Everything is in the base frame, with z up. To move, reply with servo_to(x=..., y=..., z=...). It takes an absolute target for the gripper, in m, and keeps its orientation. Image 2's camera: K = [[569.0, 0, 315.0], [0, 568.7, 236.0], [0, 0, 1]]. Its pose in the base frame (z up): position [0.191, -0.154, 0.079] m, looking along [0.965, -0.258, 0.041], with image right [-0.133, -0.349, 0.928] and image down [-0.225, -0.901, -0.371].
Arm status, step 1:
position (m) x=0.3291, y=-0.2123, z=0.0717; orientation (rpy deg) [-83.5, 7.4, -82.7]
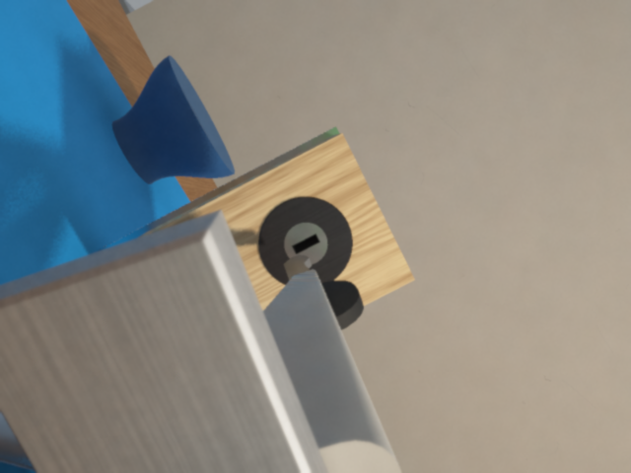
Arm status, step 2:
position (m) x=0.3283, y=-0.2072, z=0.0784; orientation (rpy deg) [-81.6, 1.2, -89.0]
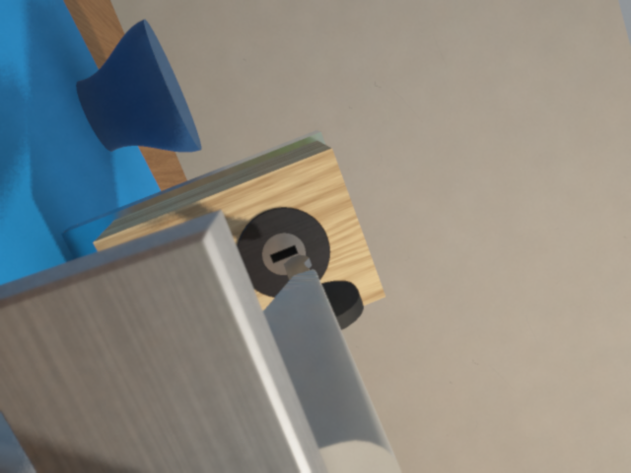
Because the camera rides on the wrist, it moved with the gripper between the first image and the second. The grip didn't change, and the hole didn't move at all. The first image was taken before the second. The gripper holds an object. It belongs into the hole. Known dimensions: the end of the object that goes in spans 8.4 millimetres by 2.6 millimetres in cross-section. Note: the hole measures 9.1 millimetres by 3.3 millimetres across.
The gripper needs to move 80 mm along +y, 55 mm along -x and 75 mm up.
servo_to(x=0.2733, y=-0.1272, z=0.1534)
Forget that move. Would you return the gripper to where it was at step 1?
servo_to(x=0.3291, y=-0.2123, z=0.0717)
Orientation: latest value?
[-81.6, 1.2, -89.0]
